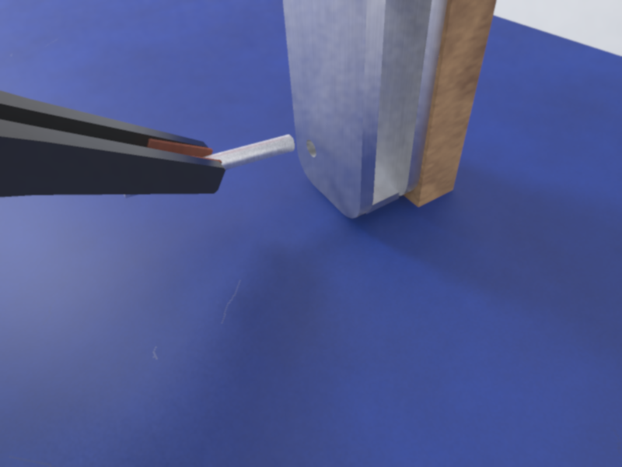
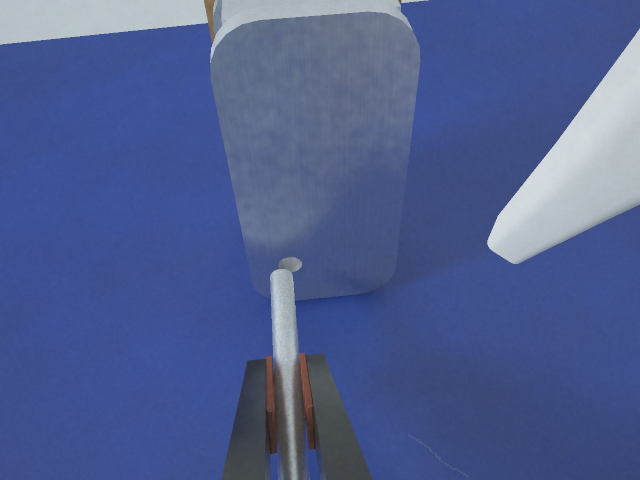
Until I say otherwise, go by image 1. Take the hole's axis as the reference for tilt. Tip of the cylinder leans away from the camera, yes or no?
Yes
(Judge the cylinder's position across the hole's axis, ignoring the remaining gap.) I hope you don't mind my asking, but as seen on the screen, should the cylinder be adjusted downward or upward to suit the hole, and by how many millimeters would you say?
Downward, 4 mm
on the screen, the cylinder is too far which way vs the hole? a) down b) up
b
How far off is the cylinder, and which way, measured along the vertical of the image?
4 mm toward the top
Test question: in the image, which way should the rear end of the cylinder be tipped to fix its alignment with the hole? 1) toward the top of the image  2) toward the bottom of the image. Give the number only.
2
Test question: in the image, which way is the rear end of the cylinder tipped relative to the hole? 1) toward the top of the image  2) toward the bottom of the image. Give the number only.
1
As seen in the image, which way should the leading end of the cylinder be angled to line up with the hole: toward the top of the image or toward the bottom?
top
